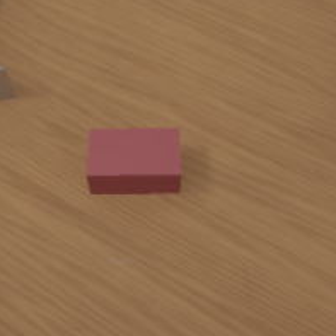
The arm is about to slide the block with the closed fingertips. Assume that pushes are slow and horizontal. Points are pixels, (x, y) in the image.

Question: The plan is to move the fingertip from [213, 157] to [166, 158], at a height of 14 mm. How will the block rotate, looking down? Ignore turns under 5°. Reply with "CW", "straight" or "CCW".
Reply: straight
